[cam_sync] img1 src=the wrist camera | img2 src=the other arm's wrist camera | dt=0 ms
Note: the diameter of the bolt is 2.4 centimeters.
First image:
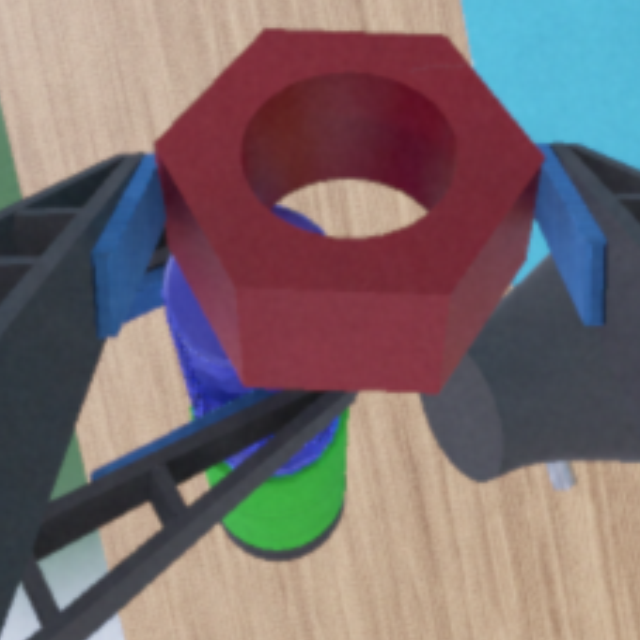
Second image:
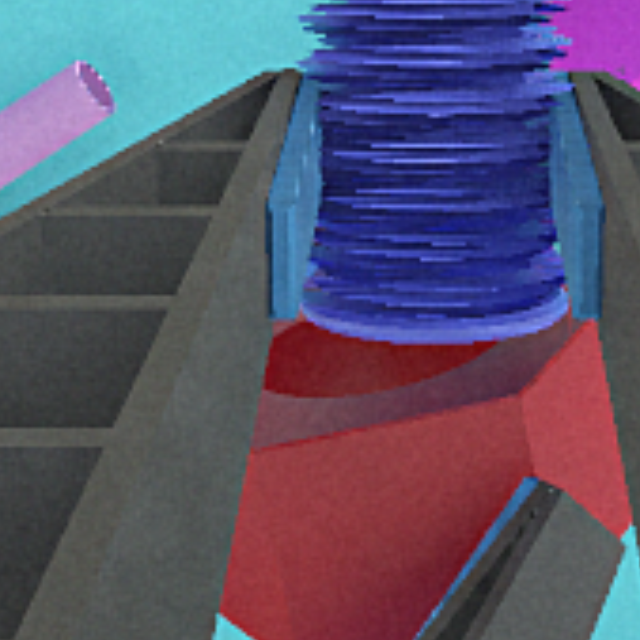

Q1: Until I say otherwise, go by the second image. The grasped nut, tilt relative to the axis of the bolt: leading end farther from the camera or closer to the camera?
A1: closer
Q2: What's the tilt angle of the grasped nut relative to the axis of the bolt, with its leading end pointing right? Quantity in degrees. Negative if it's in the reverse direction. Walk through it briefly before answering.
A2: Leading end at (380, 340)
20 mm back along its center line: (420, 538)
If it were straight, that would be at (380, 552)
The difference has a component of 40.7 px right
At about 10.72 px/mm, that's 40.7 / 10.72 = 3.8 mm
Its back end leans asin(3.8 / 20) = 11° that way, so its leading end points left
Answer: -11
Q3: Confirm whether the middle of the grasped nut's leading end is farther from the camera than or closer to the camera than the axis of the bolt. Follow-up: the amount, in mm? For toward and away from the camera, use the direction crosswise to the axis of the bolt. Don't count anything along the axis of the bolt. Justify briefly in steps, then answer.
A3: The second image: leading end at (380, 340), bolt at (434, 310)
The first image: leading end at (347, 256), bolt at (254, 281)
Let g be the gap along the axis, d the offset away from the second image's camera, and s the offset to the right in the second image
s ≈ -4.8 mm
In the second image it looks 2.7 mm out along the axis: 0.97 g - 0.24 d = 2.7
In the first image it looks 11.9 mm across the axis (right is positive): 0.93 d - 0.36 s = 11.9
Solving: g = 5.5 mm, d = 10.9 mm
Answer: 10.9 mm farther
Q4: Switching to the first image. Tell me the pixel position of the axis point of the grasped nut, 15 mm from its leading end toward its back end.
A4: (349, 180)
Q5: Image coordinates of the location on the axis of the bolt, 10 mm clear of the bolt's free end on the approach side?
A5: (250, 249)
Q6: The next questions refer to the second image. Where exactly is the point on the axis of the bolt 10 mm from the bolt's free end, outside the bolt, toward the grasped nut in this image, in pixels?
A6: (433, 424)
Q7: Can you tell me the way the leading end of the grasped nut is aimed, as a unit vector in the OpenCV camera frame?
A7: [-0.18, -0.97, -0.18]
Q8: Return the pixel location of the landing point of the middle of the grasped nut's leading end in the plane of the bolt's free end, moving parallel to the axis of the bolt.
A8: (380, 282)
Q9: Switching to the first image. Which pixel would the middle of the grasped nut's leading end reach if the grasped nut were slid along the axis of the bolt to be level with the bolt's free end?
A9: (347, 272)
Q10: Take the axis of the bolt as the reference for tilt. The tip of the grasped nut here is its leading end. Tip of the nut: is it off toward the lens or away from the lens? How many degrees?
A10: Toward the lens, 12°
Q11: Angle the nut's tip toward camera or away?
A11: away
